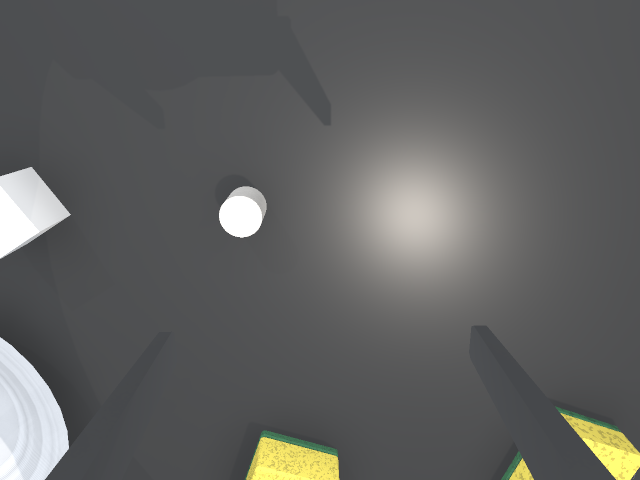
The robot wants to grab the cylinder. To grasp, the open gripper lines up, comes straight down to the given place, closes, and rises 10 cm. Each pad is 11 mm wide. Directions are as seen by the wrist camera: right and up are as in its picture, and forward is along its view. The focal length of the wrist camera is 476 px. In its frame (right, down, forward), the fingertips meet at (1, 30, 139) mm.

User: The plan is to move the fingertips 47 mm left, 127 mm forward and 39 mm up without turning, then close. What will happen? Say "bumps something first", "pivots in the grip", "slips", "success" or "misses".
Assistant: misses

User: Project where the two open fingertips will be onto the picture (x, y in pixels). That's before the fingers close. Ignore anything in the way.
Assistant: (160, 225) and (314, 222)

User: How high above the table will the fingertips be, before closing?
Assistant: 34 mm

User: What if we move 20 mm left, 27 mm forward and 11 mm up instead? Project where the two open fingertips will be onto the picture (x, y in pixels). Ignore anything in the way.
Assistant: (143, 297) and (388, 292)

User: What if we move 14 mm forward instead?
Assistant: (188, 335) and (456, 330)

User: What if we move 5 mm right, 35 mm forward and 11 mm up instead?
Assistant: (219, 293) and (454, 288)

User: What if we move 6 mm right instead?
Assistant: (197, 345) and (491, 339)
